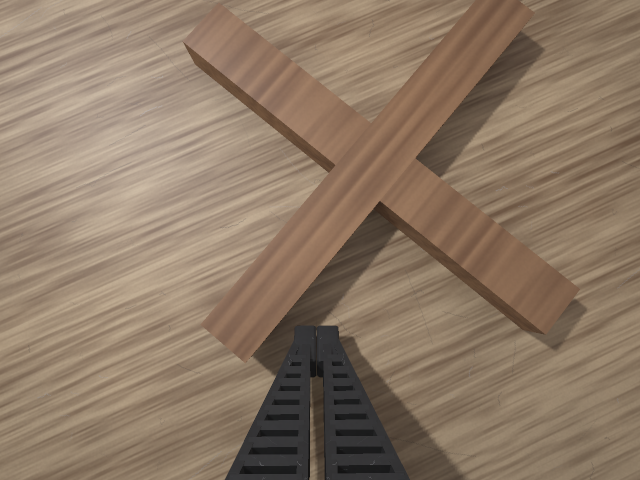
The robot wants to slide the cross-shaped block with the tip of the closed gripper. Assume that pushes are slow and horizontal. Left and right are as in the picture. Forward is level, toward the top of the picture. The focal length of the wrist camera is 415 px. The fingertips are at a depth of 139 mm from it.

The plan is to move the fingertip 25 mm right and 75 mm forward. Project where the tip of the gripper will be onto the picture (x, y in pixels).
(386, 118)

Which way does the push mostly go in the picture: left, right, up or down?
up

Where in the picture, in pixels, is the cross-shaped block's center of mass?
(372, 167)

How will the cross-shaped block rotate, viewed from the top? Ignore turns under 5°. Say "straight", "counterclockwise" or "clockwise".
straight
